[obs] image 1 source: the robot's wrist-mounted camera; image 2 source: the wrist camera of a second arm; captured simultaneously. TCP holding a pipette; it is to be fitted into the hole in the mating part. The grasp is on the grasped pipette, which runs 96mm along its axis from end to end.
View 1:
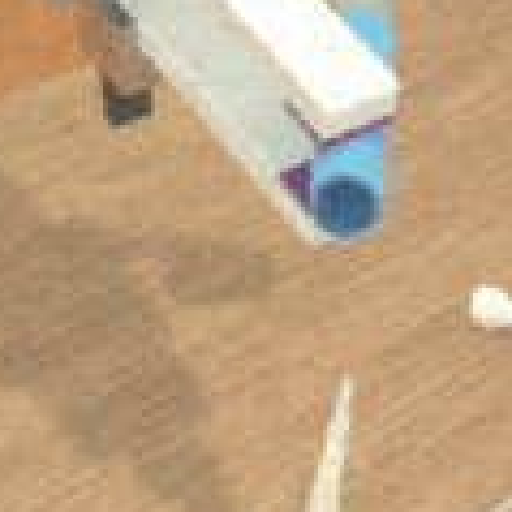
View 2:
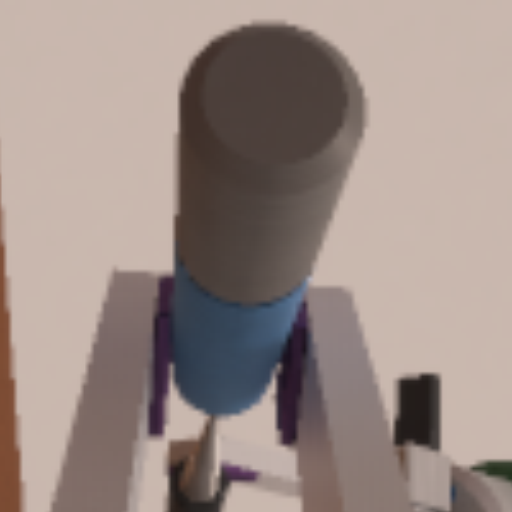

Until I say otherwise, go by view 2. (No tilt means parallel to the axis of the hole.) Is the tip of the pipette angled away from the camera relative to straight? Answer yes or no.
yes
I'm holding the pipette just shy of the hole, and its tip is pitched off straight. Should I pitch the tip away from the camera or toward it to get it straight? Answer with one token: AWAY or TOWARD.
TOWARD
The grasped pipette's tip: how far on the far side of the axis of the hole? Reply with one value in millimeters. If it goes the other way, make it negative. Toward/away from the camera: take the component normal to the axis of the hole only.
3.2
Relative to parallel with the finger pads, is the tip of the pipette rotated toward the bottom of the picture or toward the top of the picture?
Up
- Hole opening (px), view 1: [344, 208]
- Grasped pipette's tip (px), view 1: [348, 380]
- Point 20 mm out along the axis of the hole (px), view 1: [339, 280]
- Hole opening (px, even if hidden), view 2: [222, 366]
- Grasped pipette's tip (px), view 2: [215, 412]
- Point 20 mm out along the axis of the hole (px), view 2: [215, 397]
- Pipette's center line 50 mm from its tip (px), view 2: [199, 481]
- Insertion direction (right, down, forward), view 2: [0.08, -0.22, -0.97]
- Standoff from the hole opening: 45.3 mm
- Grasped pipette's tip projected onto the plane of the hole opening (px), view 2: [228, 346]
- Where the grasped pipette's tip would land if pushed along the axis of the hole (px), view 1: [360, 206]
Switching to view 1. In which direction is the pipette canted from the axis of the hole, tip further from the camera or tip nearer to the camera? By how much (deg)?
Nearer, 1°
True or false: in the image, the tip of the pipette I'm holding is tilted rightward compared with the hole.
True
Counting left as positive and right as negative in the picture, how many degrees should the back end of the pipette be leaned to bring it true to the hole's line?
-6°
